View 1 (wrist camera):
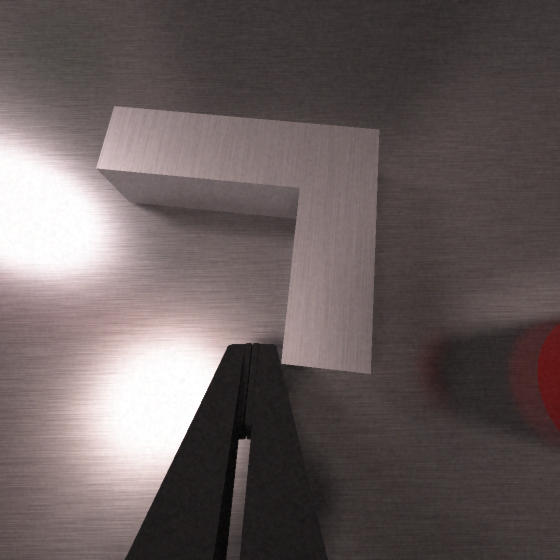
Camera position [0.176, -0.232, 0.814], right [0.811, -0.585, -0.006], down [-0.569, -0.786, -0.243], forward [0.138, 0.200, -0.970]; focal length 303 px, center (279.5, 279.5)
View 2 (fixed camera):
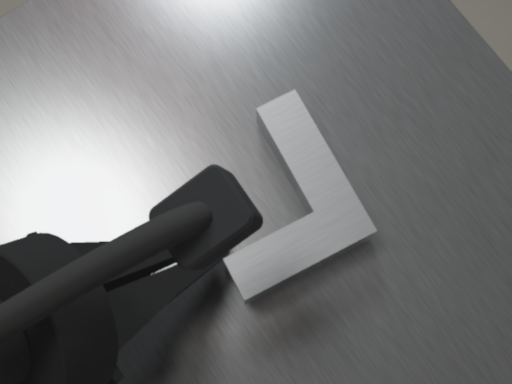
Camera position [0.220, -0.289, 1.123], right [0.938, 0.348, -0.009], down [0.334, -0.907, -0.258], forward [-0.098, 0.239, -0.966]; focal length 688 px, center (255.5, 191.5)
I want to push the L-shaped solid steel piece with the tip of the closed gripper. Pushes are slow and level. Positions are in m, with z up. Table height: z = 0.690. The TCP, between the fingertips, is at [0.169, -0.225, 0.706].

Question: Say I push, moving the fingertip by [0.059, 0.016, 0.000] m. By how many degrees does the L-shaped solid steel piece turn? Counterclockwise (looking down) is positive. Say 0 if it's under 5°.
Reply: 36

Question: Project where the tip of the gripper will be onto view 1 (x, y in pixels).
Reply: [356, 223]

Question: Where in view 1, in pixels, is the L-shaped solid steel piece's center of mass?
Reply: [273, 208]
